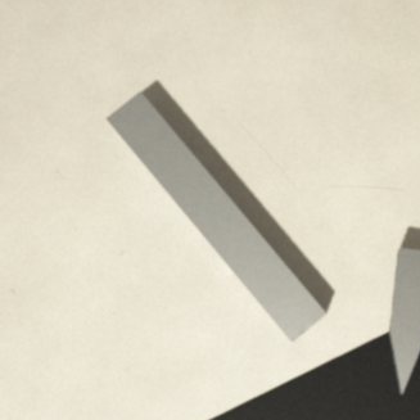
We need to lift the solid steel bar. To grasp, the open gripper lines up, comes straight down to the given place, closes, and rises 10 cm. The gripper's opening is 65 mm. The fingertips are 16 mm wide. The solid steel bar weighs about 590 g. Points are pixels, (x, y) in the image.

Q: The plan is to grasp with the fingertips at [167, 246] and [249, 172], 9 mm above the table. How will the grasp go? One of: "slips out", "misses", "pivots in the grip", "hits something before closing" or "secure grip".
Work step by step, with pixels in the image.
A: Way in: clear.
The fingers overlap it by 9 mm from their tips.
Width at the pads: 26 mm
Once gripped, the pads press on it head-on.
Weight: about 590 g
Center of mass: [217, 217], 8 mm horizontally from the middle of where it's gripped
The pads can hold that.
Answer: secure grip
